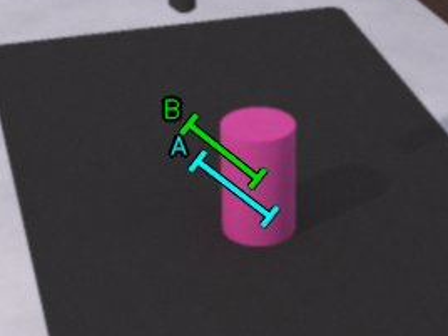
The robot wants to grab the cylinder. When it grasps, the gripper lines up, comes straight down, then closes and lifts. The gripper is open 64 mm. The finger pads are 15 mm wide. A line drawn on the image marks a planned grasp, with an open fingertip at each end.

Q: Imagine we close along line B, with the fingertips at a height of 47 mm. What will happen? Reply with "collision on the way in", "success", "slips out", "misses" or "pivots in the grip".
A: slips out
